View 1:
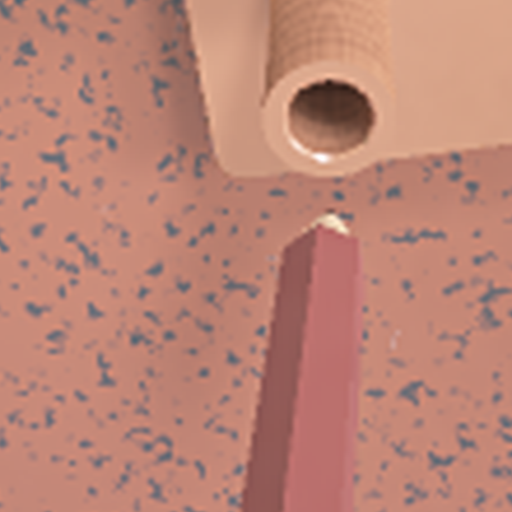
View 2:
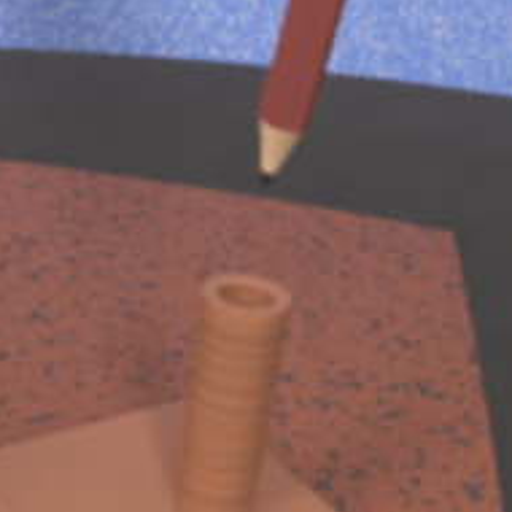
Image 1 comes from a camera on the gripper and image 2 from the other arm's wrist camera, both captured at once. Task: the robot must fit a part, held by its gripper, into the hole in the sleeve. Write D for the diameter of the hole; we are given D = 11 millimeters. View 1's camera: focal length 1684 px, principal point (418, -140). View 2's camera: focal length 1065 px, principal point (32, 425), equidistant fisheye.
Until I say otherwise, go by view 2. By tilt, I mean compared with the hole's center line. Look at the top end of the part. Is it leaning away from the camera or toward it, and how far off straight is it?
Toward the camera, 7 degrees
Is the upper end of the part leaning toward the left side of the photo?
No
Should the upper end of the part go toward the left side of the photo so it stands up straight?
Yes
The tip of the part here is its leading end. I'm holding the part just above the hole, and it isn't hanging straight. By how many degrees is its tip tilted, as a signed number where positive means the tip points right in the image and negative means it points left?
-8°
